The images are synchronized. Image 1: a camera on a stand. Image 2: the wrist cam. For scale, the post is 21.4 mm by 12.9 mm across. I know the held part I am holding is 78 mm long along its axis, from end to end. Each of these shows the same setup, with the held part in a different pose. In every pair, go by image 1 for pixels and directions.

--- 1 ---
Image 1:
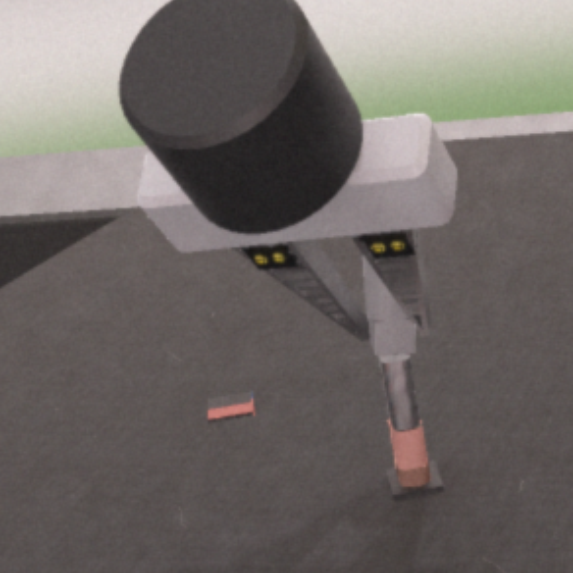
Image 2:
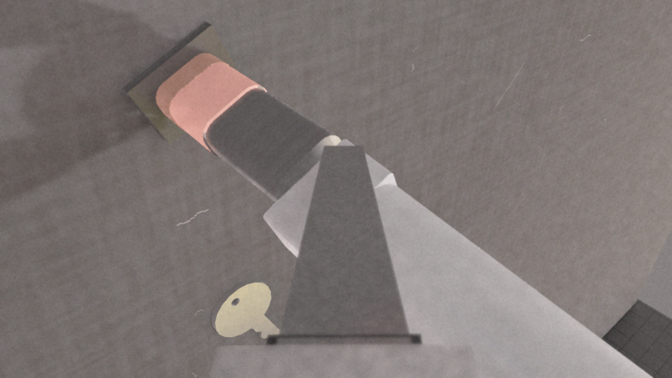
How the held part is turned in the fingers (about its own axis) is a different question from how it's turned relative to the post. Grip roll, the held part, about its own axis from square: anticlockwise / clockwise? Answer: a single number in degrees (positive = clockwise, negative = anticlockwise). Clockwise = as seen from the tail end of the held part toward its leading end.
-26
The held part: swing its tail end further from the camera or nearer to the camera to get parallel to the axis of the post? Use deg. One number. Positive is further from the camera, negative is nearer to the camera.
1
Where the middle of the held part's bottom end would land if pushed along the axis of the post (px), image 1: (393, 357)
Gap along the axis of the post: 5 mm

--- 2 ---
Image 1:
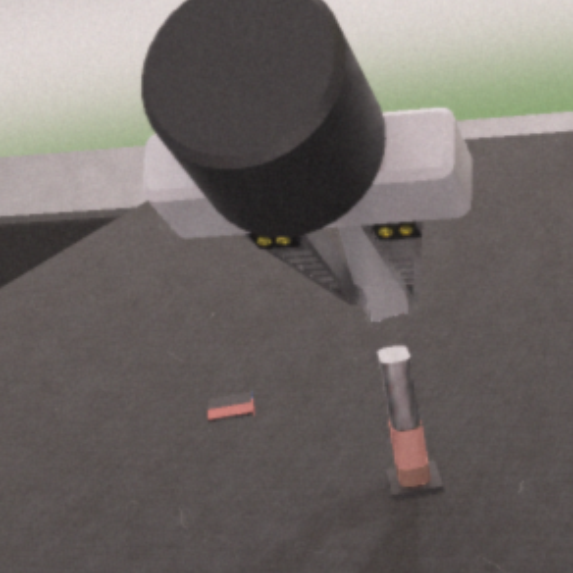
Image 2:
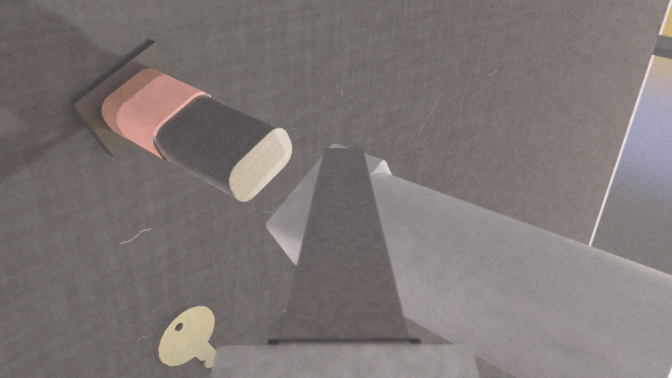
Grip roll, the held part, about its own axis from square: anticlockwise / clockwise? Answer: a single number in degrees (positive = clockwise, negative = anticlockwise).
-23
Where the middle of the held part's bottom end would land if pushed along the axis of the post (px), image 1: (394, 356)
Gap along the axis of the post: 21 mm
